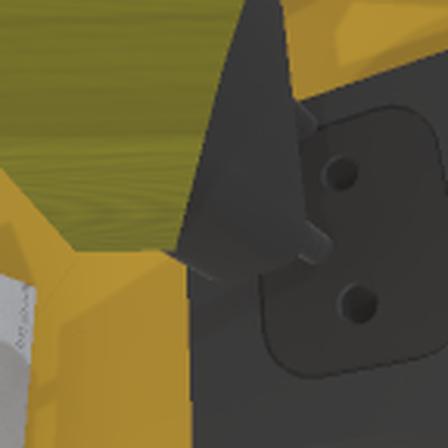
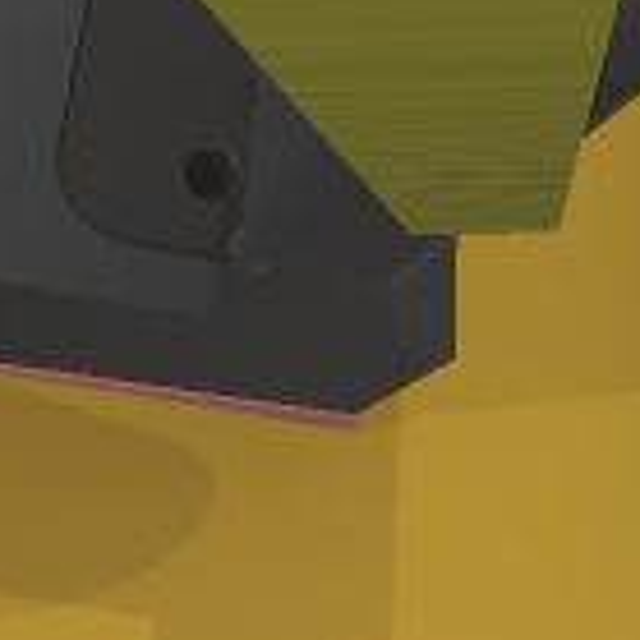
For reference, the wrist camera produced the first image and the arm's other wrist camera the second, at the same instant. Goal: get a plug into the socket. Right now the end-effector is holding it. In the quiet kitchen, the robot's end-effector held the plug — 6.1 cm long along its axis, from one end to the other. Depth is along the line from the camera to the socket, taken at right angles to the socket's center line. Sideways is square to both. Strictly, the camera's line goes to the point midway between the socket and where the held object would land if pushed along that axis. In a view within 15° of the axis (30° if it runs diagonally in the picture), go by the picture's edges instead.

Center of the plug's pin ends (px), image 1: [311, 187]
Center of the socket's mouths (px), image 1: [348, 235]
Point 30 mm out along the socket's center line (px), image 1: [234, 151]
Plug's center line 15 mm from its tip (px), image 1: [262, 145]
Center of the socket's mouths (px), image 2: [223, 84]
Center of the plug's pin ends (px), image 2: [259, 158]
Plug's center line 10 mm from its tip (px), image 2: [297, 115]
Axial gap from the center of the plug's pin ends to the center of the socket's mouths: 1.7 mm
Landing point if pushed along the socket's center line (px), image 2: [252, 165]
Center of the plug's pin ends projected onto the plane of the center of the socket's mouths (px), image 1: [317, 191]

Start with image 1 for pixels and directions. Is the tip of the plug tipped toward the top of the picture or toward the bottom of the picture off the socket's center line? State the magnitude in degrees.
1.4 degrees down

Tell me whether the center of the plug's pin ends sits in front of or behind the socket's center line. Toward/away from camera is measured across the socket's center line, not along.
Behind

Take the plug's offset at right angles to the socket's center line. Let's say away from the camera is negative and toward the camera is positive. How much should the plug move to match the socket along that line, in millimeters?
+8.4 mm

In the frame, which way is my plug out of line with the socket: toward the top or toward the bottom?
top

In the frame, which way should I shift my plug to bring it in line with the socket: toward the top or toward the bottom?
bottom

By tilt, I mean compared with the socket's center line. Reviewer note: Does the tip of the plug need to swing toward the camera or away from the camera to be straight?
The tip needs to swing 1.9° toward the camera.

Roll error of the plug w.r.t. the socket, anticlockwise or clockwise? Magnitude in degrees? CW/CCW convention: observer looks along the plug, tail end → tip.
0.0 degrees
